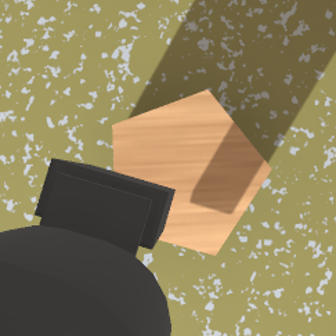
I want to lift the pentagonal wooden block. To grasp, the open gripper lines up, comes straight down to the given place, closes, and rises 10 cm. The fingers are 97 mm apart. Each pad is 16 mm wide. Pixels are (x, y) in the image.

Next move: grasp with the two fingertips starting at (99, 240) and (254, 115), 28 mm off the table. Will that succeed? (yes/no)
yes
